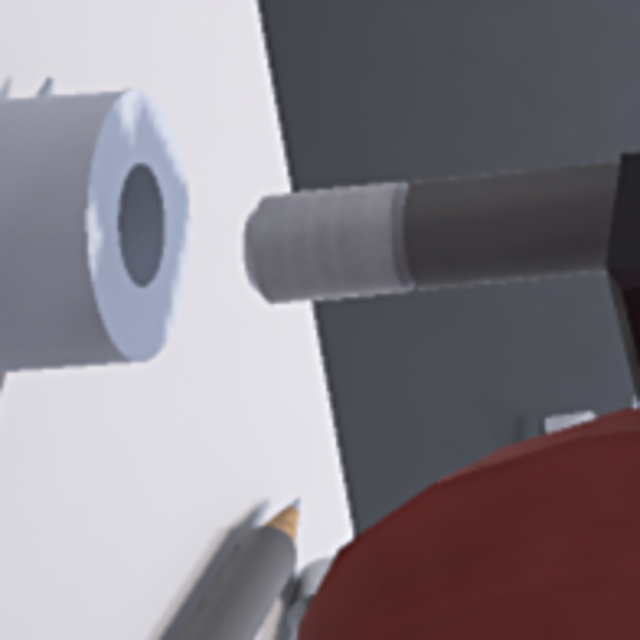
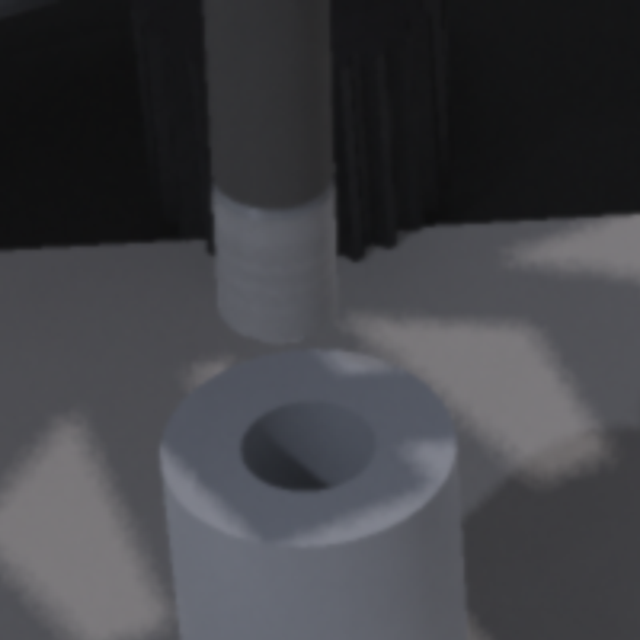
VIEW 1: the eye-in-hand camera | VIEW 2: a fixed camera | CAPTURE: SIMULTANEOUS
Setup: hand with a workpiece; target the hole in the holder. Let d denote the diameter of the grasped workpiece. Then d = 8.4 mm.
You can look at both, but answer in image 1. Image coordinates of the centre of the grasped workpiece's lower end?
[257, 250]
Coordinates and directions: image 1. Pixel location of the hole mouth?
[142, 224]
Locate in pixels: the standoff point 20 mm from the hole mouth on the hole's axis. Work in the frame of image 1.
[397, 206]
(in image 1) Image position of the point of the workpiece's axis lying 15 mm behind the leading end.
[450, 231]
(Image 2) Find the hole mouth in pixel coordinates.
[308, 446]
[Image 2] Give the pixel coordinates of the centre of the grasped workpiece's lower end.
[278, 314]
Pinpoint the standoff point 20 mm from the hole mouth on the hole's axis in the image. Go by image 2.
[289, 227]
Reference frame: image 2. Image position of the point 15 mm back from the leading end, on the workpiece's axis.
[271, 143]
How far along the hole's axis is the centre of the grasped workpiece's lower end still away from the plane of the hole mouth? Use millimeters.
9.7 mm
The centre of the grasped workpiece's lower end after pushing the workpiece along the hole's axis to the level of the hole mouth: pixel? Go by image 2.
[287, 418]
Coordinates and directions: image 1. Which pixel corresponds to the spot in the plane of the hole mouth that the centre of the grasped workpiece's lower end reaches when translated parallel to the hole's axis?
[132, 260]
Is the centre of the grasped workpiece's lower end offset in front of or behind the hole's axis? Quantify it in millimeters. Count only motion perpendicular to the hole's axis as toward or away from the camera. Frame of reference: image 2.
3.2 mm behind
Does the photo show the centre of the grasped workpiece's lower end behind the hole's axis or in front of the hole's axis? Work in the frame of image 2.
Behind
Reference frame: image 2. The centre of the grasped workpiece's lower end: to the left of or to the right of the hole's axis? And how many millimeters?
1.3 mm left
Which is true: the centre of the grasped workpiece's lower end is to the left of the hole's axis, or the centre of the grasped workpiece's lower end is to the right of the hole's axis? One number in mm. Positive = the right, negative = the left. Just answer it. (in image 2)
-1.3
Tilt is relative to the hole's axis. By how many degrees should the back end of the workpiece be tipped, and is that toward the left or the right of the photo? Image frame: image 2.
2°, toward the left.
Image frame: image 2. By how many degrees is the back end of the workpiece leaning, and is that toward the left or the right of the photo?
2°, toward the right.
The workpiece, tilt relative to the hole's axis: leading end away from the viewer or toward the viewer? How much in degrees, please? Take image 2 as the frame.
1 deg toward
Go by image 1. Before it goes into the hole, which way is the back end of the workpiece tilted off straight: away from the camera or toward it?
The back end is tilted 2° toward the camera.
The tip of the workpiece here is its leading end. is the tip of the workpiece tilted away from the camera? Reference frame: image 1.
yes
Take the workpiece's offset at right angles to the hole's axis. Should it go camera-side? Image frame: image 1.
No.
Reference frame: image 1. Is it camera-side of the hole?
Yes.
